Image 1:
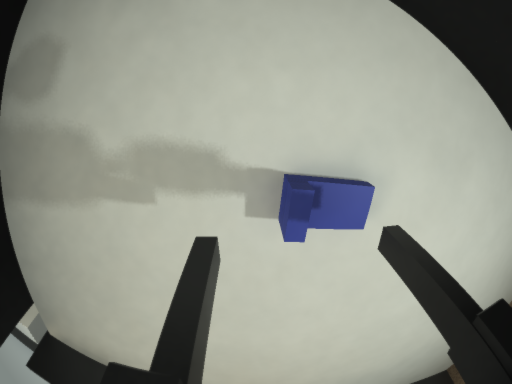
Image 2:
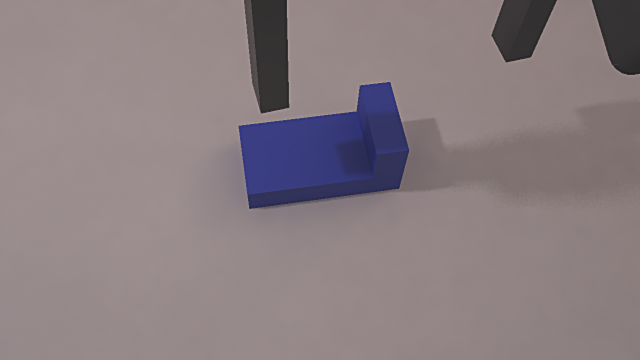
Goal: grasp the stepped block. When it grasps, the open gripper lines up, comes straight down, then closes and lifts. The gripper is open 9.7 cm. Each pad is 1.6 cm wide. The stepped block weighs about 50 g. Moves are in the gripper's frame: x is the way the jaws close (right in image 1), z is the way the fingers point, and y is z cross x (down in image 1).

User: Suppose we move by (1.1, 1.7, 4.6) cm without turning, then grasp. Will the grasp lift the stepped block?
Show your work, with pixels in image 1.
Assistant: Open fingertips: (242, 231) and (359, 225)
Their height above the table: 2.0 cm
Way in: clear.
The fingers overlap it by 1.6 cm from their tips.
Width at the pads: 1.4 cm
Once gripped, the pads press on it head-on.
Weight: about 50 g
Center of mass: (320, 205), 2.9 cm horizontally from the middle of where it's gripped
The pads can hold that.
Answer: Yes.

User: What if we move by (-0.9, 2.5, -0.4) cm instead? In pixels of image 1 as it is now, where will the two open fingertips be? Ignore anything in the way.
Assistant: (208, 285) and (361, 274)

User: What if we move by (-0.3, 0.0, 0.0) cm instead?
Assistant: (214, 248) and (376, 238)
